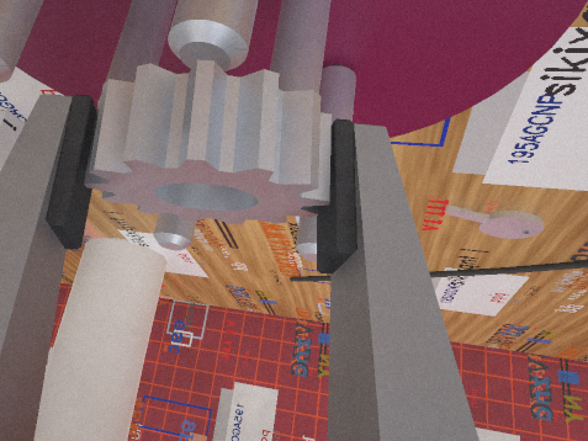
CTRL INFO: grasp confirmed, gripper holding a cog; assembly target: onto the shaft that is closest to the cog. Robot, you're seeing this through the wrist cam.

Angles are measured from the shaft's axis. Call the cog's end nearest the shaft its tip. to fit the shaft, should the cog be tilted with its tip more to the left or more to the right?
right

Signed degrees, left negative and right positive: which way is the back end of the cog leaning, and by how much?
+7°

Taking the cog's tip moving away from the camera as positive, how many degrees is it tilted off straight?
-7°

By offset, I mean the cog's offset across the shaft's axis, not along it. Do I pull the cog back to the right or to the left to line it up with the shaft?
left

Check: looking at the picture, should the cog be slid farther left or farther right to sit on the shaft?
Farther left

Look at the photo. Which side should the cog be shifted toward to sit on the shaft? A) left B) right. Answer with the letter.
A
